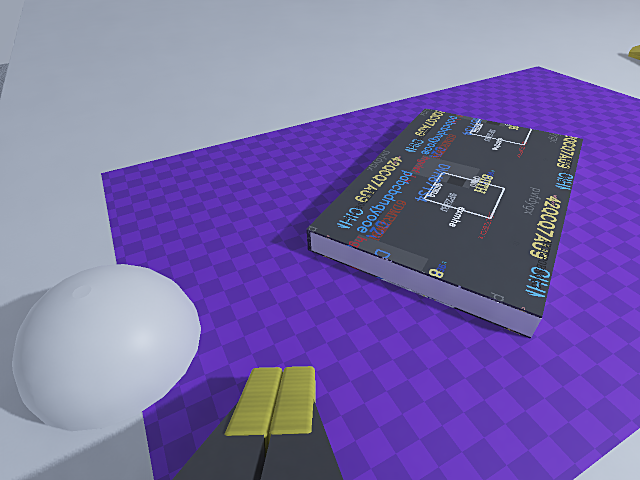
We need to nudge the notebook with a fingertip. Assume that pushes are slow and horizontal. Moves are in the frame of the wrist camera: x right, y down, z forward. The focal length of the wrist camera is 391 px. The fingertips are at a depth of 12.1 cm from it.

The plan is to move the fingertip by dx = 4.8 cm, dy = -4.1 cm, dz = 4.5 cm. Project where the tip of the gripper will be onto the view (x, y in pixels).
[405, 247]

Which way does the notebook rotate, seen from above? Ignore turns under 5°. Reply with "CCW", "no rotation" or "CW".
no rotation

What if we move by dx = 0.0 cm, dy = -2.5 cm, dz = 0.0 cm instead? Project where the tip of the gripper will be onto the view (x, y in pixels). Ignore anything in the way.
[283, 301]

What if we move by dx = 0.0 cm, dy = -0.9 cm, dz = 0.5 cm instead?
[285, 347]
